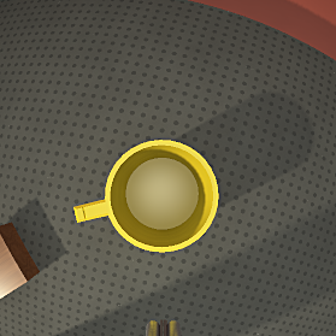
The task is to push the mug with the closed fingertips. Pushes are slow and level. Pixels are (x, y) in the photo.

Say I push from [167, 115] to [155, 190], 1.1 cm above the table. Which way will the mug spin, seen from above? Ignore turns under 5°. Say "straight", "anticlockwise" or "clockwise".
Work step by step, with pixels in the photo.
In the photo, it goes mostly down.
The center of mass is at [154, 196].
The push's line passes through the center of mass.
Pushing down, through the center of mass, slides it with almost no turn.
Answer: straight
